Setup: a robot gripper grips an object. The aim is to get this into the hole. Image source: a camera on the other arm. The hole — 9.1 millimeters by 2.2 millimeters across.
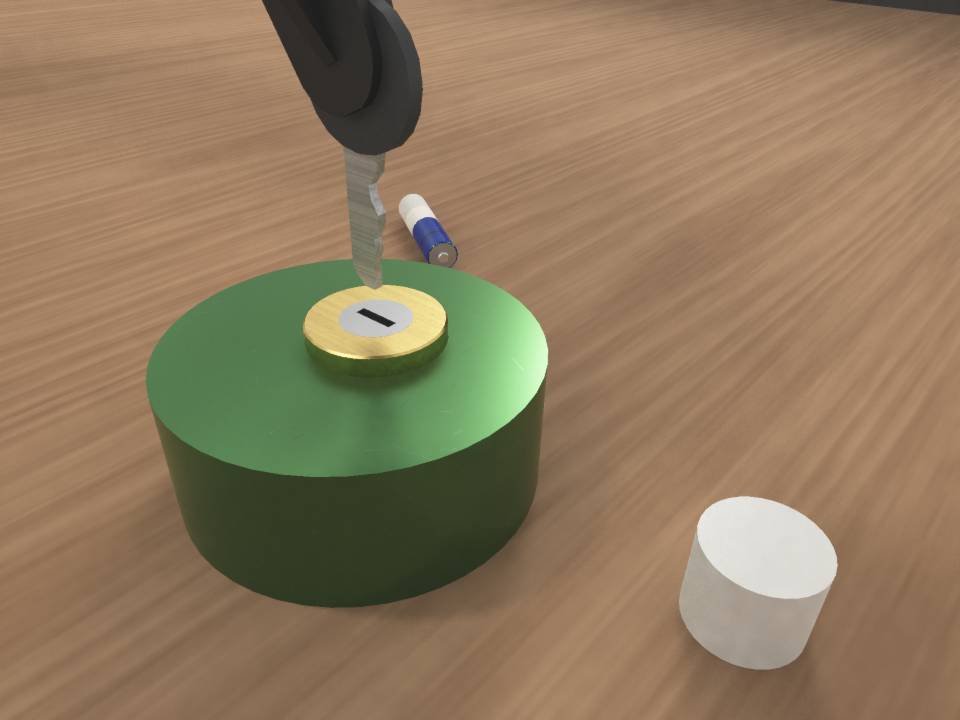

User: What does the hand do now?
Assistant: It's lined up and straight, so slide it straight in.
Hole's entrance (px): [375, 317]
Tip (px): [373, 286]
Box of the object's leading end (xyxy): [365, 282, 382, 290]
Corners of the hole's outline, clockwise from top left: [356, 312], [364, 308], [396, 323], [388, 327]
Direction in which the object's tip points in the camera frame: [-0.02, 0.83, 0.55]
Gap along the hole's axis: 7 mm
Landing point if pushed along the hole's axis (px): [375, 317]
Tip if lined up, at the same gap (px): [373, 286]
